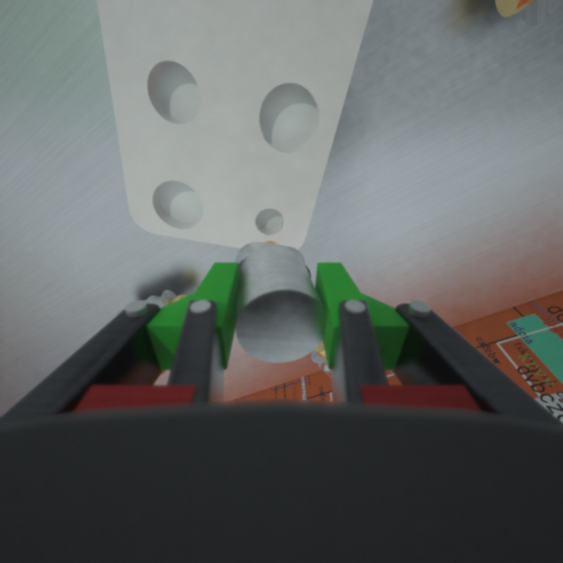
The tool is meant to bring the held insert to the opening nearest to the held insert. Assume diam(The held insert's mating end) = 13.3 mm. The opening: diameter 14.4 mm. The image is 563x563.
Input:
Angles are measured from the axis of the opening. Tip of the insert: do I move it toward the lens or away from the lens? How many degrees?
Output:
Toward the lens, 8°

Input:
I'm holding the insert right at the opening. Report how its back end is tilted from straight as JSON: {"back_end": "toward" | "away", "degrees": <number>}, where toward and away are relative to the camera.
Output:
{"back_end": "toward", "degrees": 8}

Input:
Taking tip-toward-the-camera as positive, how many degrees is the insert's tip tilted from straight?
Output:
-8 degrees

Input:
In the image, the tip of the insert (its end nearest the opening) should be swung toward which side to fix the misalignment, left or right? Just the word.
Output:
right

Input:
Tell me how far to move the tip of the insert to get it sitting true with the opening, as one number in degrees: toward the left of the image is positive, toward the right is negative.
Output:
-5°
